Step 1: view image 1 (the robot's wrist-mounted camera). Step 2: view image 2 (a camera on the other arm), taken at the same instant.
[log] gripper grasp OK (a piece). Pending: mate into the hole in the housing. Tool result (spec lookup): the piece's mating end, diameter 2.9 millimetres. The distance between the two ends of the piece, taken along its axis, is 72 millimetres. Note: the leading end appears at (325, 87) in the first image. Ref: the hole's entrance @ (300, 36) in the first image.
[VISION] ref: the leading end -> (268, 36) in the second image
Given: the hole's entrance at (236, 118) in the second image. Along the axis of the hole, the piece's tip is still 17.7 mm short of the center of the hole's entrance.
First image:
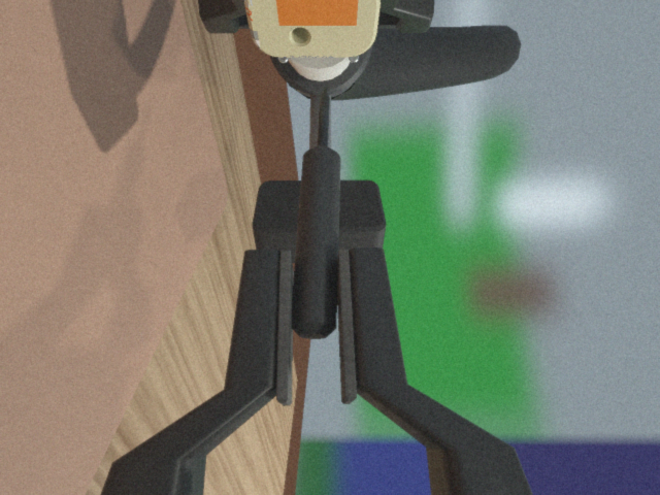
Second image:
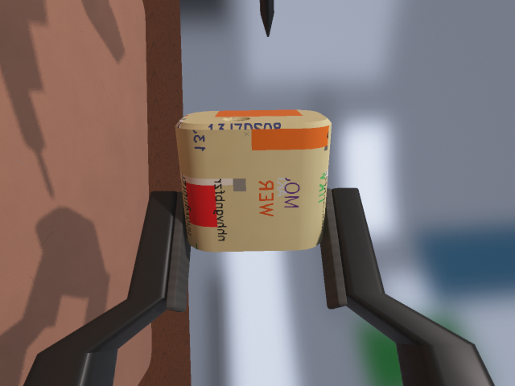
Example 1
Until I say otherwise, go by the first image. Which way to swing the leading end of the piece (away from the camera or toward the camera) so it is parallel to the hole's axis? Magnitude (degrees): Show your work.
Leading end at (325, 87)
50 mm back along its center line: (317, 244)
If it were straight, that would be at (326, 243)
The difference has a component of 1.6 px away from the camera
At about 1.77 px/mm, that's 1.6 / 1.77 = 0.9 mm
Its rear end leans asin(0.9 / 50) = 1° that way, so its leading end points toward the camera
Final answer: Away, 1°
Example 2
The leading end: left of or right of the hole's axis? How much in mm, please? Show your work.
Leading end at (325, 87), hole at (300, 36)
Gap along the axis ≈ 17.7 mm
Pushed straight in, it lands at (325, 46)
Its miss has a component of 25.1 px right
Scale that way ≈ 3.25 px/mm
Offset = 25.1 / 3.25 = 7.7 mm
Final answer: Right, 7.7 mm
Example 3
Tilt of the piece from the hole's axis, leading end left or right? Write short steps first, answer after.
Leading end at (325, 87)
50 mm back along its center line: (317, 244)
If it were straight, that would be at (326, 243)
The difference has a component of 8.6 px left
At about 4.22 px/mm, that's 8.6 / 4.22 = 2.0 mm
Its rear end leans asin(2.0 / 50) = 2° that way, so its leading end points right
Final answer: Right
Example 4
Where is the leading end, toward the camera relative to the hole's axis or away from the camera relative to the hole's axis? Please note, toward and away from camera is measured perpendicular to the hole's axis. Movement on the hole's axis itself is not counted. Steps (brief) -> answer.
The first image: leading end at (325, 87), hole at (300, 36)
The second image: leading end at (268, 36), hole at (236, 118)
Let g be the gap along the axis, d the offset away from the first image's camera, and s the offset to the right in the first image
s ≈ 7.7 mm
In the first image it looks 12.6 mm out along the axis: 0.6 g + 0.8 d - 0.04 s = 12.6
In the second image it looks 17.0 mm out along the axis: 0.99 g - 0.14 d - 0.02 s = 17.0
Solving: g = 17.7 mm, d = 2.8 mm
Final answer: Away
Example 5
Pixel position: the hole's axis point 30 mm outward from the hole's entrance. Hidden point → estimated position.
(297, 111)
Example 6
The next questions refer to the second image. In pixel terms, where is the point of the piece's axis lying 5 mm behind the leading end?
(267, 10)
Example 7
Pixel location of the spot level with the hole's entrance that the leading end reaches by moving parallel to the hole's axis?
(268, 120)
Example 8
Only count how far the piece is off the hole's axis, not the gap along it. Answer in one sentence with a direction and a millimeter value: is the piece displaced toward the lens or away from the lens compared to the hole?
It is displaced 3.2 mm toward the lens.
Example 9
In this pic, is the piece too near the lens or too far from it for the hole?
Too near
